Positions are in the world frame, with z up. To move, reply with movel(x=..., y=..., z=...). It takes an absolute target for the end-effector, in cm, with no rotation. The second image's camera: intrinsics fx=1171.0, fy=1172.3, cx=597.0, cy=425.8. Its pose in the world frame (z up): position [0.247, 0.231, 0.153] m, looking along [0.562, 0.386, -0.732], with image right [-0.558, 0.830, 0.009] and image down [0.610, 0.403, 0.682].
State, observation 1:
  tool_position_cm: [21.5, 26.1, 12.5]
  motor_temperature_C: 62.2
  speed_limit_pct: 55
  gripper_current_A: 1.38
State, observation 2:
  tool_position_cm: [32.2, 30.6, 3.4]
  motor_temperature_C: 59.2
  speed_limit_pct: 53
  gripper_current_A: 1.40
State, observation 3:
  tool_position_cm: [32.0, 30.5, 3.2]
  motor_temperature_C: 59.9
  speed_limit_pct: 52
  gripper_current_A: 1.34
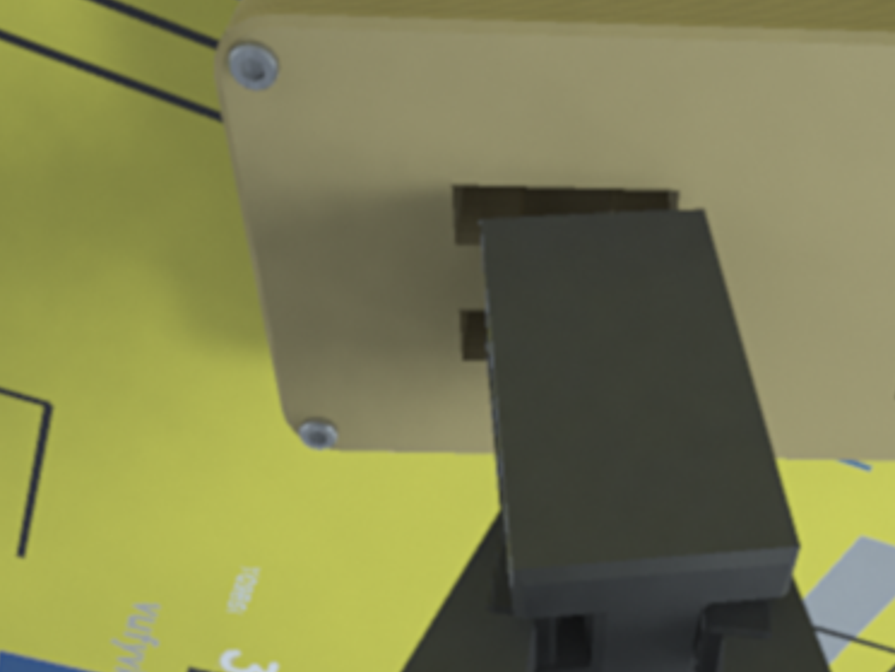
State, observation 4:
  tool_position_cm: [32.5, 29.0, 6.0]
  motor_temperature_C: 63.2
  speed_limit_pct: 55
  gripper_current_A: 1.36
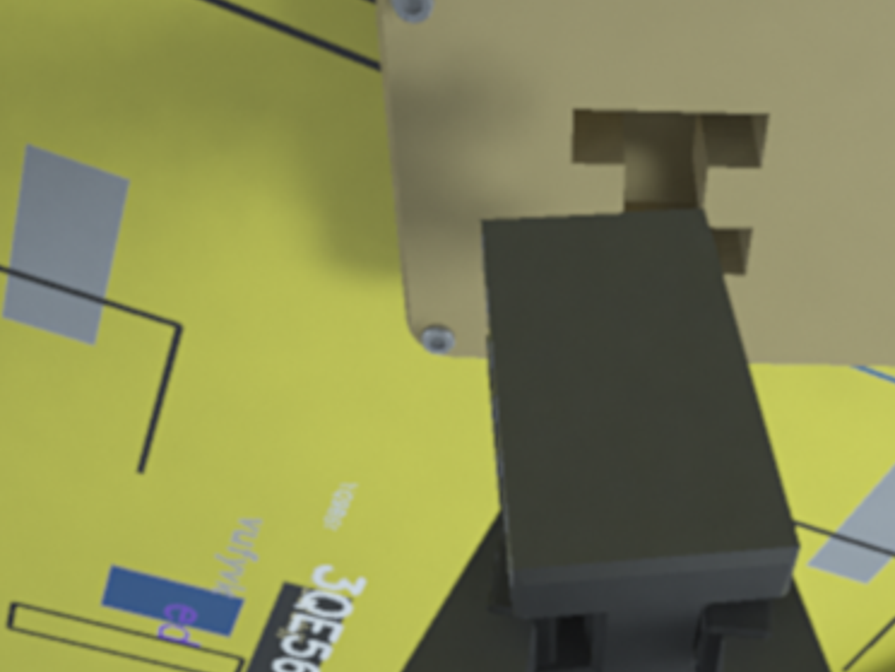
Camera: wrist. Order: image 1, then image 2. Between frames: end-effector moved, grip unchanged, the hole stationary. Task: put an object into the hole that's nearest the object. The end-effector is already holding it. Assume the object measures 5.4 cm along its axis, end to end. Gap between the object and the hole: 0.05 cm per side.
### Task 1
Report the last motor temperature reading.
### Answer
63.2 C
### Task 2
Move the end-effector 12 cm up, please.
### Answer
movel(x=32.5, y=29.0, z=18.0)
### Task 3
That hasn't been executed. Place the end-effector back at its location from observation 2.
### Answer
movel(x=32.2, y=30.6, z=3.4)
